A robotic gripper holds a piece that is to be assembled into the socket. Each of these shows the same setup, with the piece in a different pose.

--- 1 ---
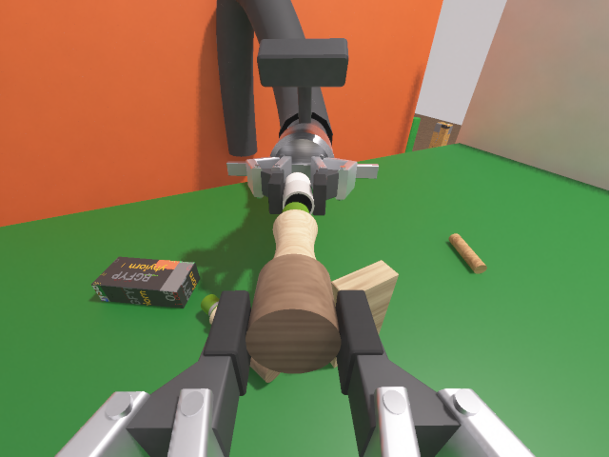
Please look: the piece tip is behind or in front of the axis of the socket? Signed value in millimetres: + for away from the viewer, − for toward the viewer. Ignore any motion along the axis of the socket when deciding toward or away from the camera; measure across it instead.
0.3

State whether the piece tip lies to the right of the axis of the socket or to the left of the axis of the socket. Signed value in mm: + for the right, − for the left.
-1.9

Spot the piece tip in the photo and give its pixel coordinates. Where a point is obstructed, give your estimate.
(295, 214)

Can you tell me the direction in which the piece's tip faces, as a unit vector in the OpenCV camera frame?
[0.01, -0.47, 0.88]

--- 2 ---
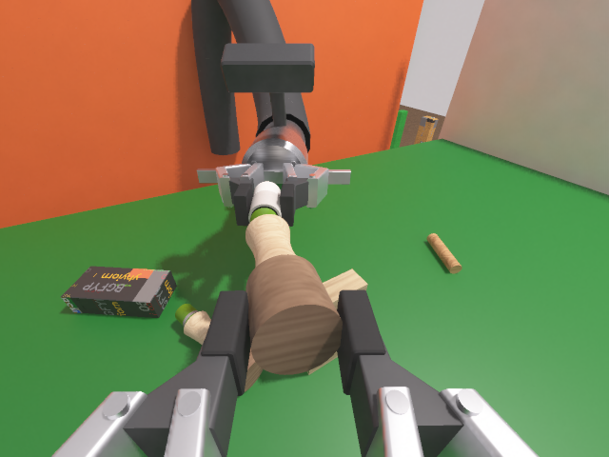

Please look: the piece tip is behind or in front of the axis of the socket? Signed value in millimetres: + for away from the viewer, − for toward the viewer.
-2.4

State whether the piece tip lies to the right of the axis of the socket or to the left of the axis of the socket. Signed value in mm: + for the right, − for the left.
-0.5

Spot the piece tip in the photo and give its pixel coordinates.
(263, 220)

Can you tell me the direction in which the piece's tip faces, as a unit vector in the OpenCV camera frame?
[-0.22, -0.43, 0.88]

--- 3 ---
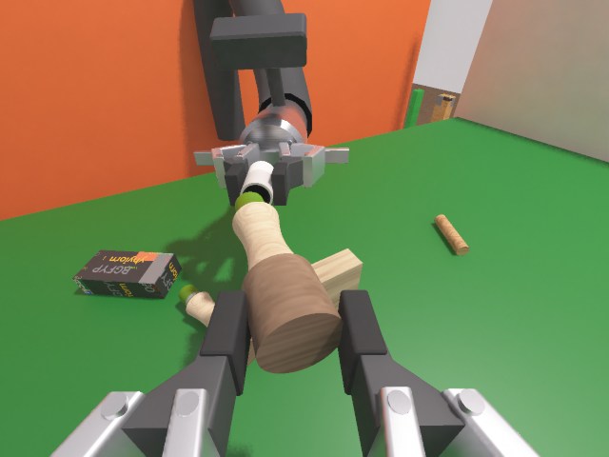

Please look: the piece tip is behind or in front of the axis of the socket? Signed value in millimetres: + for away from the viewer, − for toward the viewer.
-2.1

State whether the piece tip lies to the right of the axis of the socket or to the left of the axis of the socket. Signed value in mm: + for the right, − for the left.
-2.9

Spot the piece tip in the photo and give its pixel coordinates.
(249, 204)

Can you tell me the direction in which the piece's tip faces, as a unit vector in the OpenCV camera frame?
[-0.31, -0.54, 0.78]

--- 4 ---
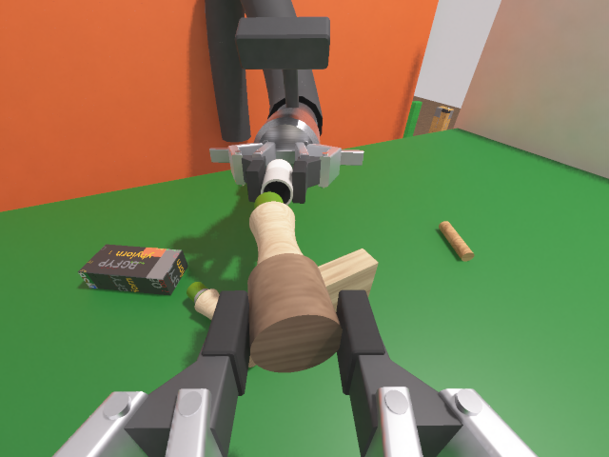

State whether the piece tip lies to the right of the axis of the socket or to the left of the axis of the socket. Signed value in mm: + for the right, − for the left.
-4.0

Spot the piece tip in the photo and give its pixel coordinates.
(268, 204)

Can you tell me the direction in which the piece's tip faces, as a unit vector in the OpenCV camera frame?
[-0.18, -0.55, 0.82]

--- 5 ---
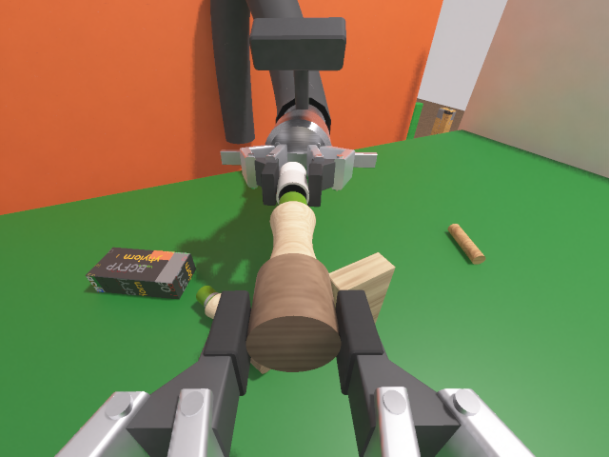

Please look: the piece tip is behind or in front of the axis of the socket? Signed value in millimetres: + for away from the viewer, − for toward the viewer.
0.0

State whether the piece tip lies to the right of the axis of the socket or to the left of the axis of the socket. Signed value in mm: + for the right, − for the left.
0.0

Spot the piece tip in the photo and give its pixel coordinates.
(292, 204)

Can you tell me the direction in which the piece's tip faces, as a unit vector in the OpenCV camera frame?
[-0.01, -0.55, 0.84]

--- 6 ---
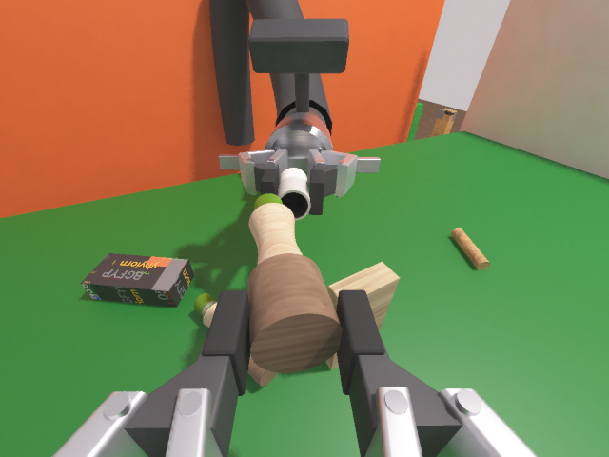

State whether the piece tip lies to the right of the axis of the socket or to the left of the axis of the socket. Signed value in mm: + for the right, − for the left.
-14.9

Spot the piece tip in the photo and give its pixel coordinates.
(268, 206)

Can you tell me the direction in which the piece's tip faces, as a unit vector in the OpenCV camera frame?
[-0.18, -0.53, 0.83]

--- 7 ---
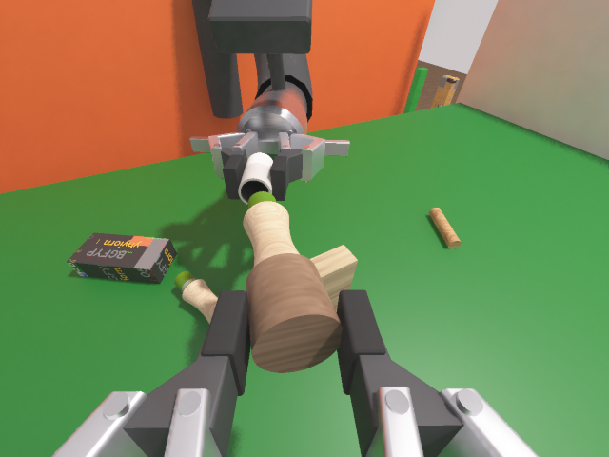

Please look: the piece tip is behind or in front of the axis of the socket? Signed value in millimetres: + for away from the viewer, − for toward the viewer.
-1.5

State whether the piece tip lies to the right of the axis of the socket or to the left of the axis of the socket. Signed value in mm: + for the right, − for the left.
5.4

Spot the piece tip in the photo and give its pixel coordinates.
(261, 204)

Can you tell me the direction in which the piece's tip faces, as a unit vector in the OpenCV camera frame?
[-0.22, -0.55, 0.81]
